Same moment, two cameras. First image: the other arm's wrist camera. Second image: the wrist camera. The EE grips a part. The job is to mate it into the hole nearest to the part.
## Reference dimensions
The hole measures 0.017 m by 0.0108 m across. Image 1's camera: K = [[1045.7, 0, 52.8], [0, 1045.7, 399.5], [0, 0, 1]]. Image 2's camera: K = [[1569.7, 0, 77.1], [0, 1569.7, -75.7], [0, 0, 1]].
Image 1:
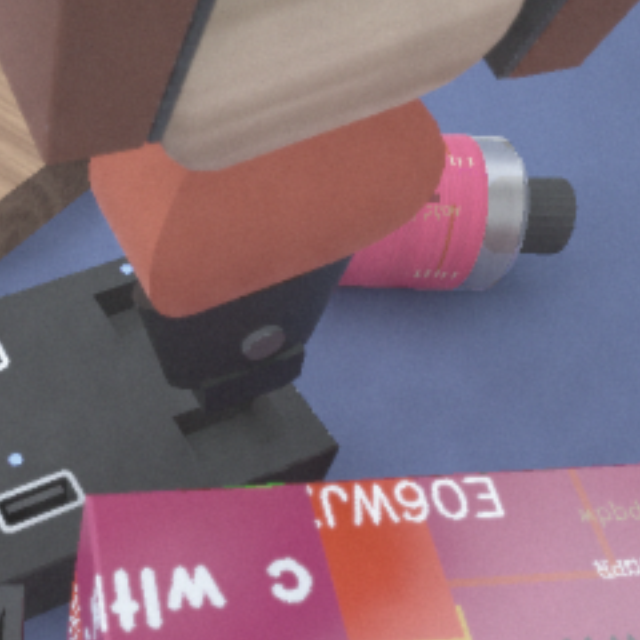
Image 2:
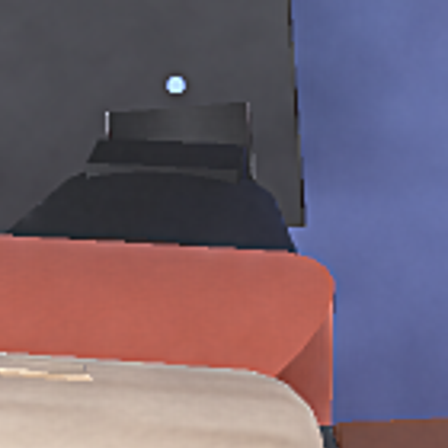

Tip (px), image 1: [236, 381]
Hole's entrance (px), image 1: [232, 424]
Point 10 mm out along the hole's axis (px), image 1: [244, 388]
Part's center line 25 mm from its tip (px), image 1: [248, 287]
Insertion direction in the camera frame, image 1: [-0.04, 0.58, 0.81]
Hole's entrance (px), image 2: [181, 151]
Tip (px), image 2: [174, 173]
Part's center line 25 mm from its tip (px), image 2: [144, 265]
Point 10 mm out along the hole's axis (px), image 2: [185, 177]
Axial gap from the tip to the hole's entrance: 11.3 mm
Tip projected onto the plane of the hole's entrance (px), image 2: [171, 143]
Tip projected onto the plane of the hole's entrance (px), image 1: [223, 422]
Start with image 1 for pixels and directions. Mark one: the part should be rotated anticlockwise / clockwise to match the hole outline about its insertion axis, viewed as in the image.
anticlockwise
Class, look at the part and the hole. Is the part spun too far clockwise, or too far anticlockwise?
clockwise
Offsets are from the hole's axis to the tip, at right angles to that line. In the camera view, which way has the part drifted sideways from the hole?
To the left
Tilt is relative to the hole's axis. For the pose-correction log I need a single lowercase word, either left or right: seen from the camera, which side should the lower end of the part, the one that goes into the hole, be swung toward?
left
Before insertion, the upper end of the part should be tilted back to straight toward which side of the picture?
Right
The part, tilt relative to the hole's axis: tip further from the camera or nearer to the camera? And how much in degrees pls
7.9° further
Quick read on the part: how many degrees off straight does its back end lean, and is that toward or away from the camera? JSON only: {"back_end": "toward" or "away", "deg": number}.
{"back_end": "toward", "deg": 7.9}
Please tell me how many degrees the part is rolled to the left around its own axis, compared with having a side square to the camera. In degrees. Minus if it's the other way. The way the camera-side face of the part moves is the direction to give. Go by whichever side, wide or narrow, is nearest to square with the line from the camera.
-32.2
